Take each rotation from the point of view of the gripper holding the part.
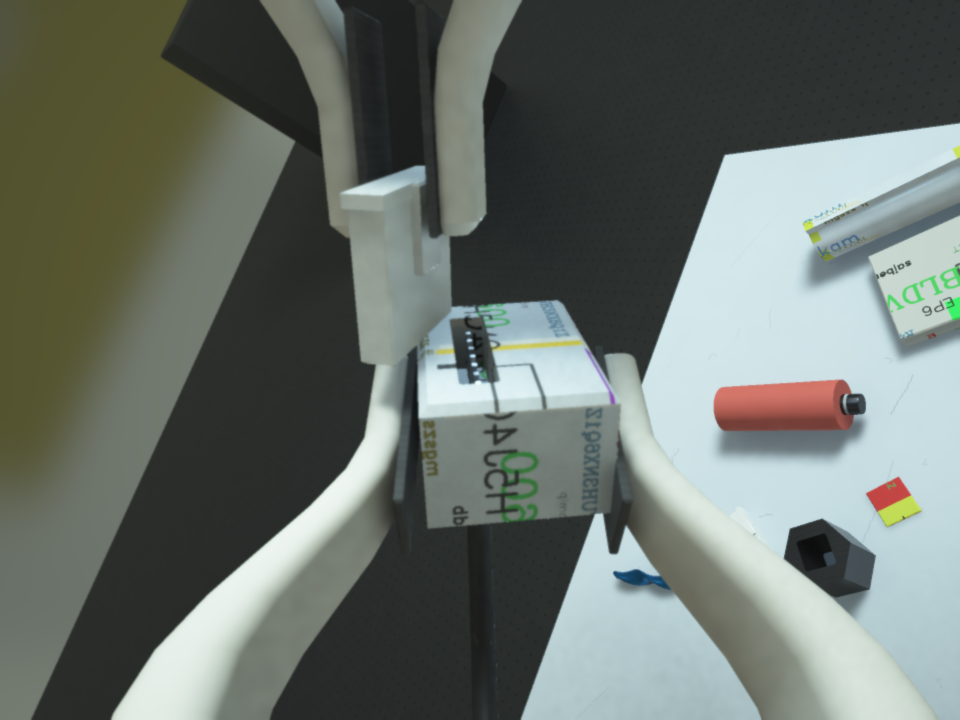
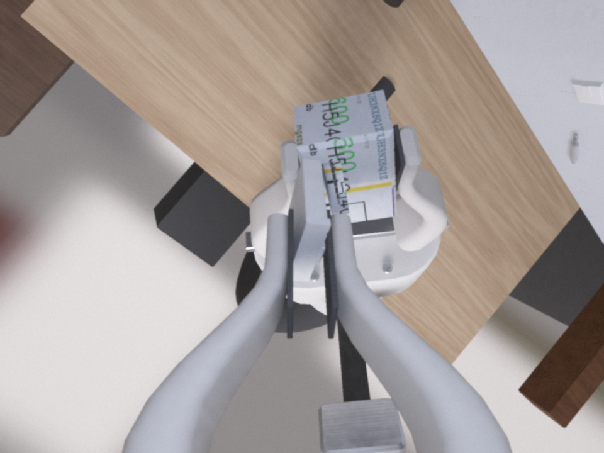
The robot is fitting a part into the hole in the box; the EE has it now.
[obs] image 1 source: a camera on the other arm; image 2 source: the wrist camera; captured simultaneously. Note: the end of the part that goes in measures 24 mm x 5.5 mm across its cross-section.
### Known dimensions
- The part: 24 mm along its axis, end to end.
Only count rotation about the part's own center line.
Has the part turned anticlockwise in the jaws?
no
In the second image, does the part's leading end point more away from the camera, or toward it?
away
